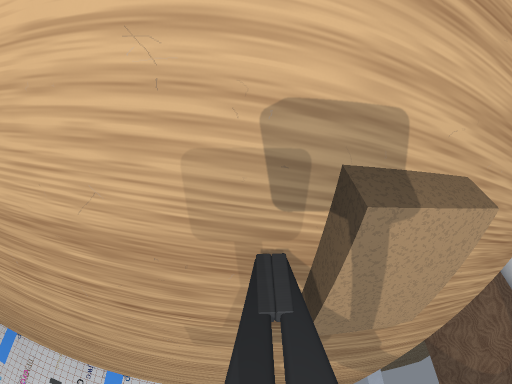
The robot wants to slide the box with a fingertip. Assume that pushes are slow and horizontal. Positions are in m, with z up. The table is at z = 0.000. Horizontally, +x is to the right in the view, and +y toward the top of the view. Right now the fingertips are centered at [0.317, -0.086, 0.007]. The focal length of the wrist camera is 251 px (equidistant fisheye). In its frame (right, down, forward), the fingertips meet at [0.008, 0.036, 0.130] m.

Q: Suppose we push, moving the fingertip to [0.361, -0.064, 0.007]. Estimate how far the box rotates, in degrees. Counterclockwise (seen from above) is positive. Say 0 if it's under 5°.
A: -22

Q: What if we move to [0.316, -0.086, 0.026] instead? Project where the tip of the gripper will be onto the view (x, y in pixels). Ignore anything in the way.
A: [271, 288]
